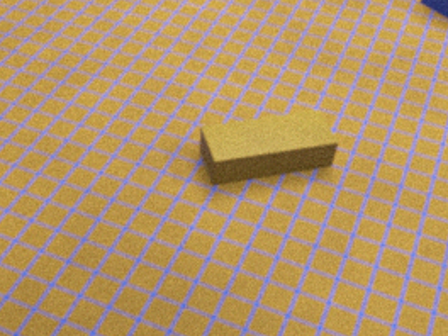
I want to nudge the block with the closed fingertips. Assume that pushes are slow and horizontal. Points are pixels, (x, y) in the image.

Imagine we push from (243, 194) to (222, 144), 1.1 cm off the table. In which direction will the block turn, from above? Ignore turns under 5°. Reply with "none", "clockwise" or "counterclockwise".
clockwise
